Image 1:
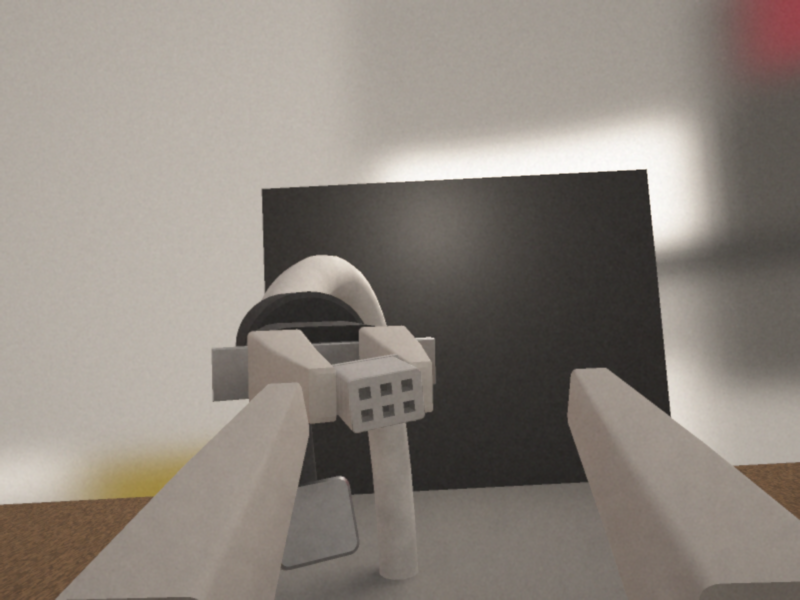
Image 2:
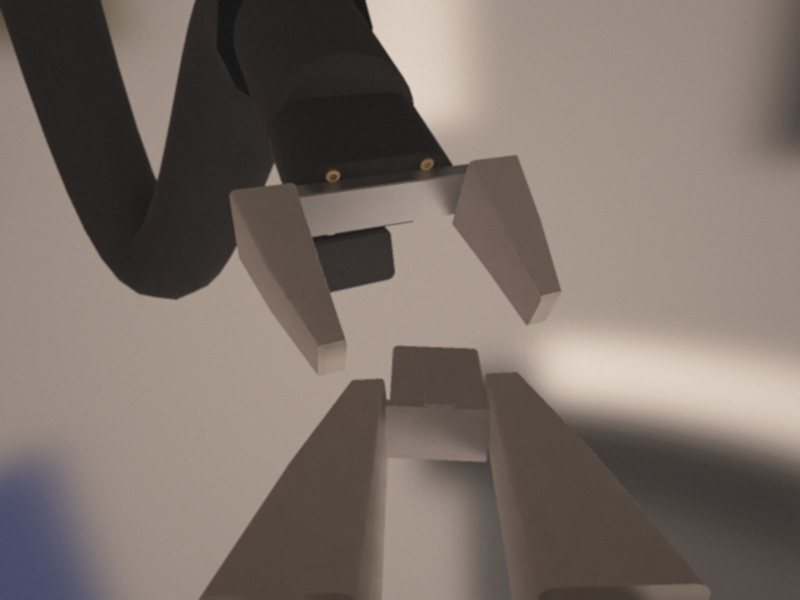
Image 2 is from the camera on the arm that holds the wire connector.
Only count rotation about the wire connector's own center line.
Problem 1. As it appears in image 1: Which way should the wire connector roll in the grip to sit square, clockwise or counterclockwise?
clockwise
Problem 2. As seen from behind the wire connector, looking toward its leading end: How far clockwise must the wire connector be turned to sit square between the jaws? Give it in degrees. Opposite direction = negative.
-6
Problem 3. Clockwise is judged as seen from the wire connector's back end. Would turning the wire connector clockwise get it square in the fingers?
no
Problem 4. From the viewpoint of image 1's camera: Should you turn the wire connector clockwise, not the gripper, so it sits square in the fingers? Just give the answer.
yes
